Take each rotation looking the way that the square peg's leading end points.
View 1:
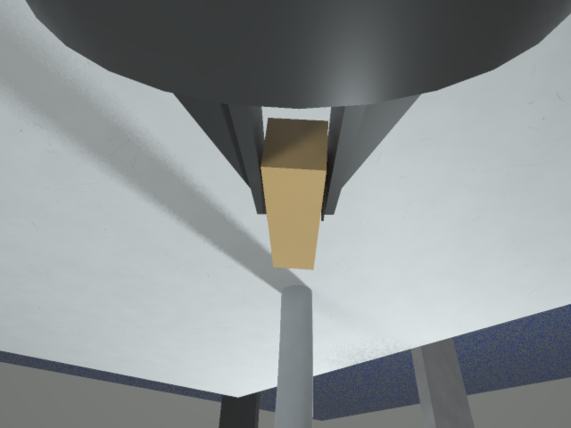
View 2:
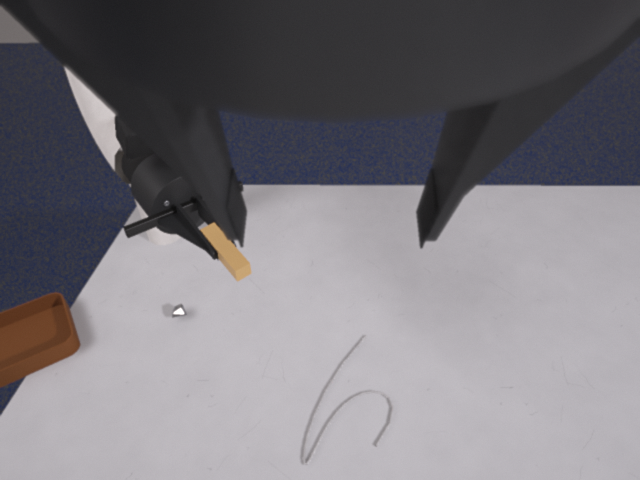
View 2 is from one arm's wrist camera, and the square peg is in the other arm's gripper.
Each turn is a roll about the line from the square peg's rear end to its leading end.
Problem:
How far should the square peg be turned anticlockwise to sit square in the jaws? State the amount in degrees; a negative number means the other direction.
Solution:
4
